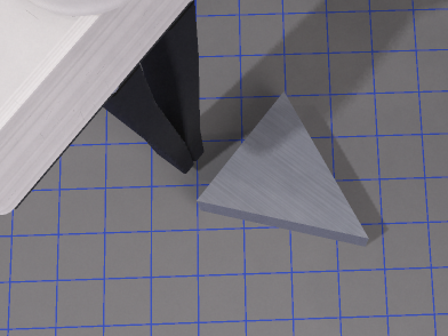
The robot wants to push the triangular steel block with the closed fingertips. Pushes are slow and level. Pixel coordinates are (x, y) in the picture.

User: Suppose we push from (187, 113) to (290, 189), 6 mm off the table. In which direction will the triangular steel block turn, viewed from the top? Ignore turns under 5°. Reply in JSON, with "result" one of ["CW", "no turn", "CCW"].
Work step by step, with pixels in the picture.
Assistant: In the picture, it goes mostly right.
The center of mass is at (283, 181).
The push's line passes through the center of mass.
Pushing right, through the center of mass, slides it with almost no turn.
Answer: {"result": "no turn"}
